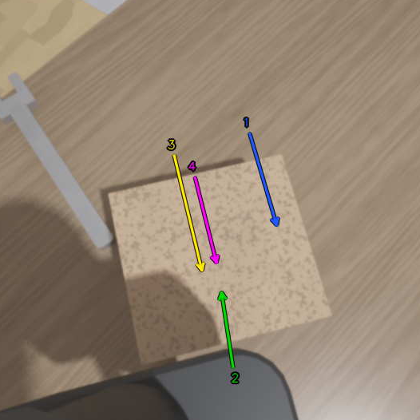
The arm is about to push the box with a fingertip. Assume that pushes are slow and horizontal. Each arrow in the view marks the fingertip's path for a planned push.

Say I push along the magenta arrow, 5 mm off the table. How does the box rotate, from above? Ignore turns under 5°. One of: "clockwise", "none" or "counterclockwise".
none
